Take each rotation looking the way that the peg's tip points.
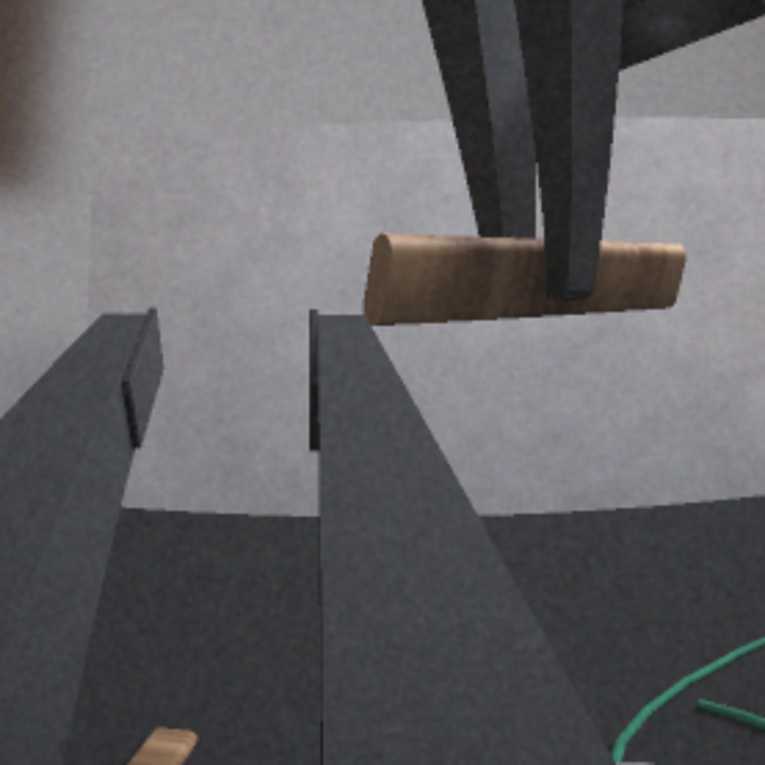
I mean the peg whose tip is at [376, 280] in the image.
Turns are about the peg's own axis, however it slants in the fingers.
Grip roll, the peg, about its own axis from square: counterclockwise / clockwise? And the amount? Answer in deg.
23 degrees counterclockwise
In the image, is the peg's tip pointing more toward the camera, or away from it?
toward
